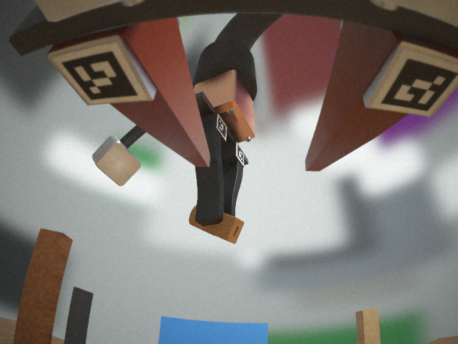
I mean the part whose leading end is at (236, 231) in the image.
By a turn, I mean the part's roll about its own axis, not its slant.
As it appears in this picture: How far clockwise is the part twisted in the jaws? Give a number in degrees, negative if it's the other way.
-8.0
